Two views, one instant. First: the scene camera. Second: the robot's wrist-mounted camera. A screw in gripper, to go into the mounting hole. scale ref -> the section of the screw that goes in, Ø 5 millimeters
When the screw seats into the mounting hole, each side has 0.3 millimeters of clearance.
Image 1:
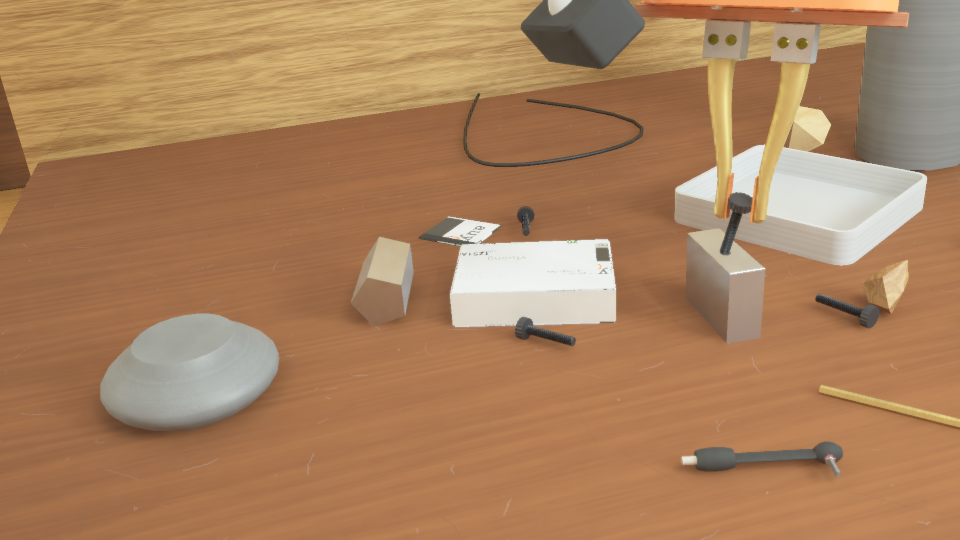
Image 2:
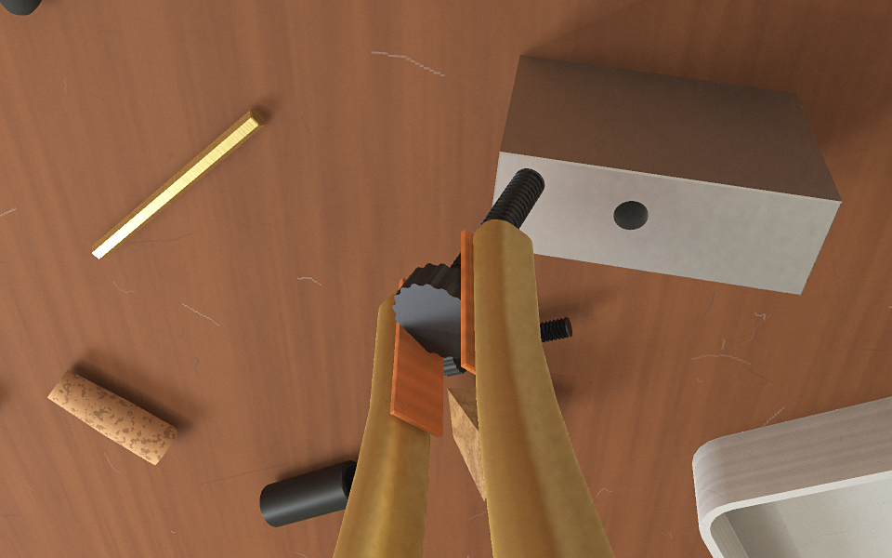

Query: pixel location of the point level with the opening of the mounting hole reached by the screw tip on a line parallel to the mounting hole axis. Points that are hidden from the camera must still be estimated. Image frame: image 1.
(723, 269)

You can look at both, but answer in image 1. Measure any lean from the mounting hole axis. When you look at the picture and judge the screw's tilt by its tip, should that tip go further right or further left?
The tip should go further right.

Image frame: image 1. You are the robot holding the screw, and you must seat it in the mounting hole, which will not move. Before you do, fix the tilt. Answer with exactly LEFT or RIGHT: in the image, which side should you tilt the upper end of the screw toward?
LEFT

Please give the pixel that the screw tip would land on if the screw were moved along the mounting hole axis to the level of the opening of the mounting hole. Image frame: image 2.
(534, 151)

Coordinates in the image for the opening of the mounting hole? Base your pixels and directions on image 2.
(630, 215)

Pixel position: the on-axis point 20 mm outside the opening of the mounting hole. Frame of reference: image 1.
(727, 217)

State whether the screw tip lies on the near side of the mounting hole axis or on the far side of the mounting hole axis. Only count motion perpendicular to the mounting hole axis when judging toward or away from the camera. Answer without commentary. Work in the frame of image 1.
Near side

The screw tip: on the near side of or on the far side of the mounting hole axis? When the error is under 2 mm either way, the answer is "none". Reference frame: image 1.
Near side

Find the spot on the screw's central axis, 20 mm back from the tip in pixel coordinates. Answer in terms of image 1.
(734, 220)

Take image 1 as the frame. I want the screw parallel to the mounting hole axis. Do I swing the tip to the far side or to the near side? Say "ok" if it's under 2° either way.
Near side

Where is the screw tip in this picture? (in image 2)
(529, 181)

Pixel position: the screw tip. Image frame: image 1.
(724, 252)

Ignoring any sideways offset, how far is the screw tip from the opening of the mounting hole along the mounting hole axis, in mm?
9.5 mm

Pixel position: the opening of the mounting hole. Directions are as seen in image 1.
(725, 253)

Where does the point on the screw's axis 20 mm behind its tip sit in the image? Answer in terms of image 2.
(476, 262)

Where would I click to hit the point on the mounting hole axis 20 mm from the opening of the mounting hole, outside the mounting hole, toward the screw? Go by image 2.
(634, 290)

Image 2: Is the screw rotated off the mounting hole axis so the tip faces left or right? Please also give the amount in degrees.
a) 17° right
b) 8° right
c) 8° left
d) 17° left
a

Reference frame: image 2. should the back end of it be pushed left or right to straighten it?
right
